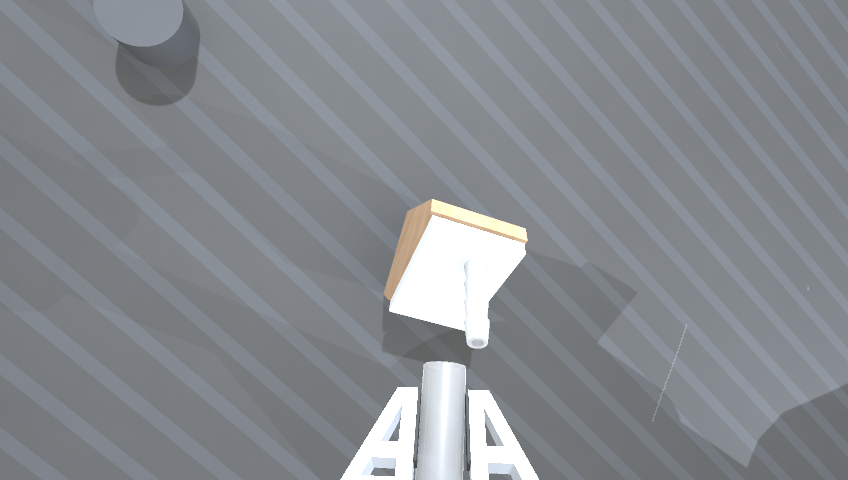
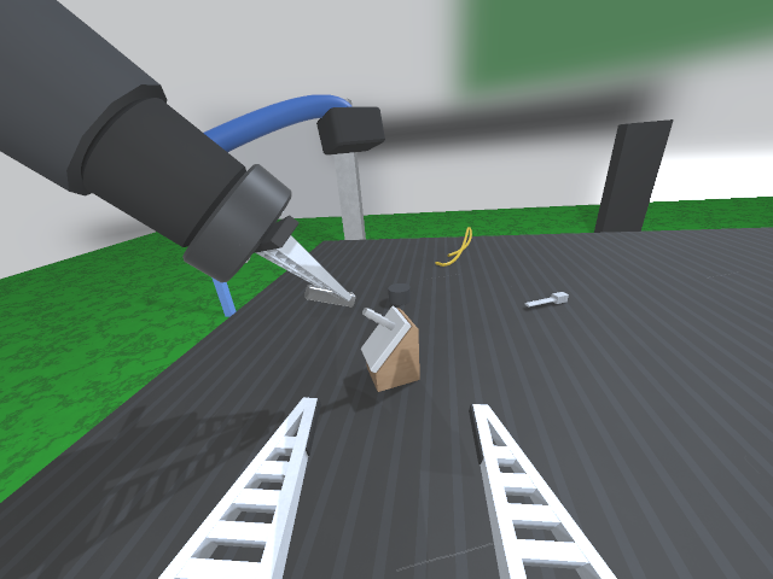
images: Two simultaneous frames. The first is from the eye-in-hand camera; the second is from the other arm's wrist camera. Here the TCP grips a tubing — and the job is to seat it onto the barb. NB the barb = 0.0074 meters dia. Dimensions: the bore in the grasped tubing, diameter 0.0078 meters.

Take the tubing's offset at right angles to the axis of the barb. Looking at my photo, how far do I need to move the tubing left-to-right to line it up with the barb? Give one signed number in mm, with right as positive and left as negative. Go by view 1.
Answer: +9 mm

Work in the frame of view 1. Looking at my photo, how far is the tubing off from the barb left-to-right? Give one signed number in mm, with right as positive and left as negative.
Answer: -9 mm

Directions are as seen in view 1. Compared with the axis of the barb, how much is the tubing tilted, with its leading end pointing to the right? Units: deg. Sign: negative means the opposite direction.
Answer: 2

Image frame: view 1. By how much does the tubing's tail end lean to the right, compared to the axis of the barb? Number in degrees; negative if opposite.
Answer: -2

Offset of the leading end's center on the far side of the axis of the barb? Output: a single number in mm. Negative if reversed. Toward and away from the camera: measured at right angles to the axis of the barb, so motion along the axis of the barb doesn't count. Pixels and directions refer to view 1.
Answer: -4

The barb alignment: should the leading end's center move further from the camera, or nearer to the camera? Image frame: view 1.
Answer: further

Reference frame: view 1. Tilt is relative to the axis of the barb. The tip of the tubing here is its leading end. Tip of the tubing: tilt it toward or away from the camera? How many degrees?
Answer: Away, 17°
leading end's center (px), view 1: (444, 365)
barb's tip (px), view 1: (477, 343)
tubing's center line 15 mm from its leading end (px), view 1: (441, 429)
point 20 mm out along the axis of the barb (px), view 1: (479, 416)
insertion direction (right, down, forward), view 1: [0.07, -0.70, 0.71]
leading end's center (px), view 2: (352, 300)
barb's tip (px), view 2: (364, 310)
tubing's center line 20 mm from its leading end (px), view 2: (328, 295)
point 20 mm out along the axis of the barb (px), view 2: (343, 299)
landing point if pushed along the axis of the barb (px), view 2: (361, 305)
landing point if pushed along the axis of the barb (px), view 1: (446, 334)

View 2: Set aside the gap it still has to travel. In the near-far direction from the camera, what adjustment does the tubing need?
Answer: Move it nearer the camera.
